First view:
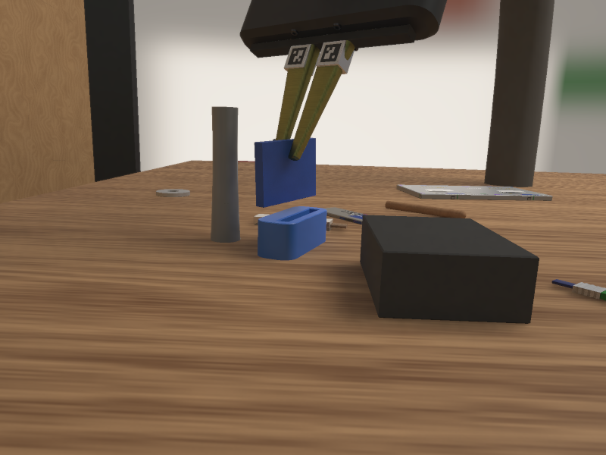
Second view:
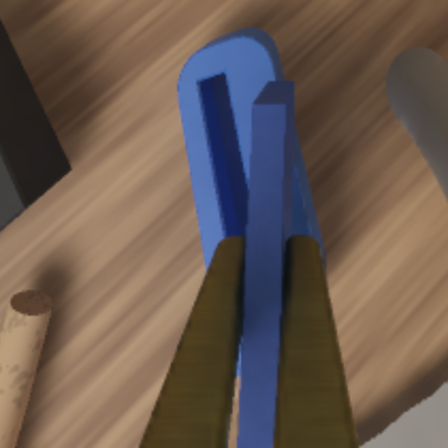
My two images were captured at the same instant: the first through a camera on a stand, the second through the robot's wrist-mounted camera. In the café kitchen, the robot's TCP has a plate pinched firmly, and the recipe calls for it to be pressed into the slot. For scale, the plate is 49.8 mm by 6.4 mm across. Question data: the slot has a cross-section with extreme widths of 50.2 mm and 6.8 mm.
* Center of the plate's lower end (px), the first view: [287, 200]
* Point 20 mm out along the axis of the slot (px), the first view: [300, 182]
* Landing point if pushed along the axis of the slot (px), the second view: [280, 201]
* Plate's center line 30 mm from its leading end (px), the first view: [287, 153]
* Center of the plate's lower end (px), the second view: [278, 213]
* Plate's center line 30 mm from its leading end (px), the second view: [267, 264]
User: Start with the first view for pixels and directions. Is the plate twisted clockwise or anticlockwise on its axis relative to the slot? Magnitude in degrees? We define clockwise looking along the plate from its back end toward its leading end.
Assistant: Clockwise, 17°
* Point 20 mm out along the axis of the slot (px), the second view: [221, 232]
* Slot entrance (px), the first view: [299, 214]
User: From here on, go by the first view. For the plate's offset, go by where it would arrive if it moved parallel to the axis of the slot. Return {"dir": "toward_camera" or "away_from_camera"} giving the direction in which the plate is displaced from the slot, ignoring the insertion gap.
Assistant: {"dir": "away_from_camera"}
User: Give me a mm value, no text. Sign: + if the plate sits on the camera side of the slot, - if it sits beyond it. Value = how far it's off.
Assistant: -8
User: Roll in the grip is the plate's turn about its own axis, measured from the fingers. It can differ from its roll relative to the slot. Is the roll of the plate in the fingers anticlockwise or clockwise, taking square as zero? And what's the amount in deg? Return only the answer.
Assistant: 0°
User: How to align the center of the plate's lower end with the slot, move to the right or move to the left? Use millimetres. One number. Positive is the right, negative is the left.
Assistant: 8
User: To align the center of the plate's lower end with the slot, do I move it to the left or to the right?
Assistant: Right
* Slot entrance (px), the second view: [234, 197]
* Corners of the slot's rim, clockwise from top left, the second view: [198, 81], [224, 72], [275, 330], [245, 343]
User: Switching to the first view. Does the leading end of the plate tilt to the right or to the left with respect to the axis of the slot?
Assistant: Right
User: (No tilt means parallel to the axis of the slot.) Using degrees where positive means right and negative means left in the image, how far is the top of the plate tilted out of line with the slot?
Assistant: -2°
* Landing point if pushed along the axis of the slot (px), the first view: [287, 212]
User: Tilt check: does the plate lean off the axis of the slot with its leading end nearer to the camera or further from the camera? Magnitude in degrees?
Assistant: Further, 3°
